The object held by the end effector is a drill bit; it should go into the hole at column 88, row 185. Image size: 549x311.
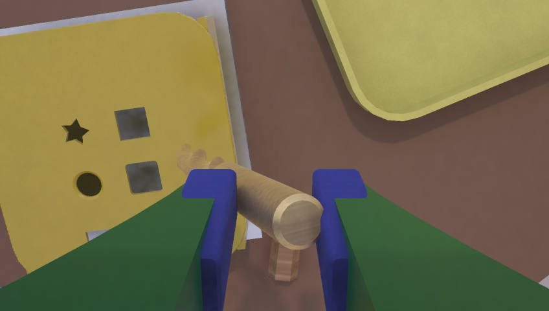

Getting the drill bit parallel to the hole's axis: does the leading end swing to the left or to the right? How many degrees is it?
right, 19.1°
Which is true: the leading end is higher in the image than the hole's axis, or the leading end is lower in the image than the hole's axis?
higher
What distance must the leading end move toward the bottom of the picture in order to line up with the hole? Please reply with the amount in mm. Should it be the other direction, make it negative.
15.8
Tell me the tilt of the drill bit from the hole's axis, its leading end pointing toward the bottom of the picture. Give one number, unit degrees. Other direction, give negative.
8.7
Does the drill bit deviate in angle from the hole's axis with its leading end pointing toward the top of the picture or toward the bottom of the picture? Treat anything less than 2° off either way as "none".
down
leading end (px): [183, 156]
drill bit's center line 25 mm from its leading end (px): [200, 165]
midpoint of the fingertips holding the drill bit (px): [274, 194]
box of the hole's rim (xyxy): [75, 173, 100, 197]
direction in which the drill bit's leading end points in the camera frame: [-0.33, -0.10, 0.94]
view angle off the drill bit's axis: 11.5°
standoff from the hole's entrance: 18.8 mm
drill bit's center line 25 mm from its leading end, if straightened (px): [169, 180]
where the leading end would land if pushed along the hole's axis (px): [192, 141]
